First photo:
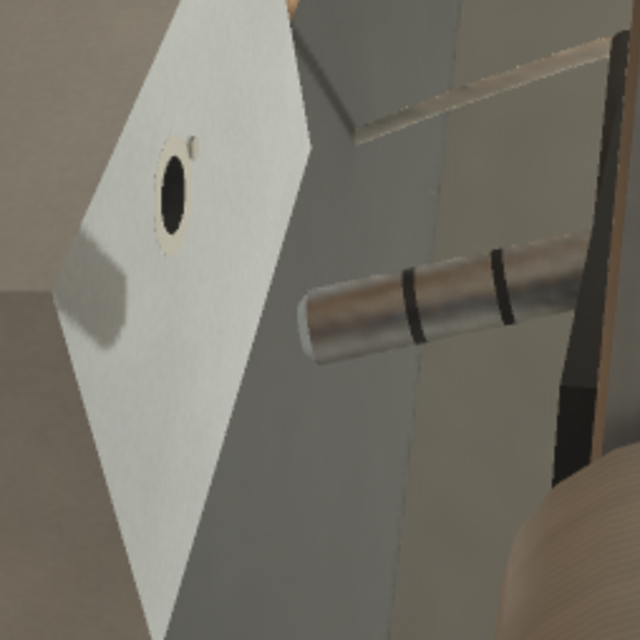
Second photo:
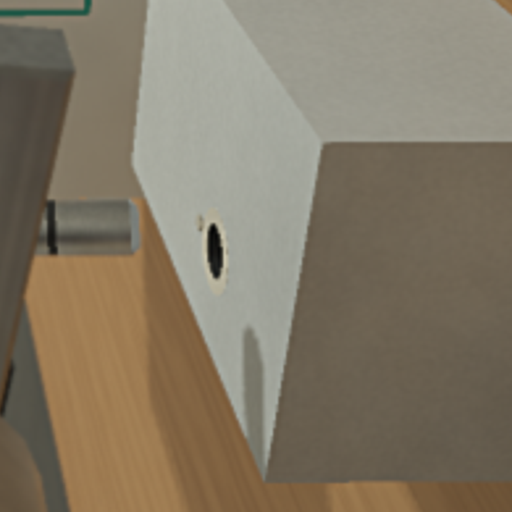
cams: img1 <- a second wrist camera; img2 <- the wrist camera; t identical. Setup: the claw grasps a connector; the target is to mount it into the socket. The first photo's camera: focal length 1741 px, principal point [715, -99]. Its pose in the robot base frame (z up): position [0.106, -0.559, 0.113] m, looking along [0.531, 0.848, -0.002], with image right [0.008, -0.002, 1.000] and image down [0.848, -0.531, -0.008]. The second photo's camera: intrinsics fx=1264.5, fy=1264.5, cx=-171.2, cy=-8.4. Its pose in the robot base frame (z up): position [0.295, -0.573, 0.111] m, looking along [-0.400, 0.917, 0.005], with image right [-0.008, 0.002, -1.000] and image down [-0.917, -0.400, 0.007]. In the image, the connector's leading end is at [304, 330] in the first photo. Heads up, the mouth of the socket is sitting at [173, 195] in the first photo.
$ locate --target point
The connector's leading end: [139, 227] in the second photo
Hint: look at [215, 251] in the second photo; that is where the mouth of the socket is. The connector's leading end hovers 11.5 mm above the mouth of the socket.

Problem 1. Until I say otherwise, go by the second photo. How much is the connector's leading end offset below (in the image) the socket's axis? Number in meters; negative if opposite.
-0.0028

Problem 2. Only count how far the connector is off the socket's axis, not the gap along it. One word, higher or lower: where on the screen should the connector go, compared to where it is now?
lower

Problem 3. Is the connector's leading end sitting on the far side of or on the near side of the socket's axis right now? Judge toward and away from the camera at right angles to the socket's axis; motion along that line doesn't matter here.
Near side

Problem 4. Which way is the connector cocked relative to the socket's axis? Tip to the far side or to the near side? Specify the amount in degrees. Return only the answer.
Near side, 12°

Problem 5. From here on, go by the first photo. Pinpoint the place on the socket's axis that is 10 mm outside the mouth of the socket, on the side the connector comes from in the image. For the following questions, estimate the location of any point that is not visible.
[290, 194]

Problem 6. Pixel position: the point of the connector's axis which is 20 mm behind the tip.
[539, 279]

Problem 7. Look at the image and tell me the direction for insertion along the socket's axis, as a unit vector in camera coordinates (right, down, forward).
[-1.00, 0.01, 0.00]

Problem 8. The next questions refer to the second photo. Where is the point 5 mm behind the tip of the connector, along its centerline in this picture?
[93, 227]

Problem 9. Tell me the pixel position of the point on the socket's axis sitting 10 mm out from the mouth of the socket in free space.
[131, 251]

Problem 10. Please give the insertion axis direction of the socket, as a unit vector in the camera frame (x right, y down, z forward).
[1.00, -0.01, -0.01]

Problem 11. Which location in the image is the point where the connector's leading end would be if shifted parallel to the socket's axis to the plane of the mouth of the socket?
[242, 226]

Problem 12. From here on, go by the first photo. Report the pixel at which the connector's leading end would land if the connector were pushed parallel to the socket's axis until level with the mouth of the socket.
[167, 331]
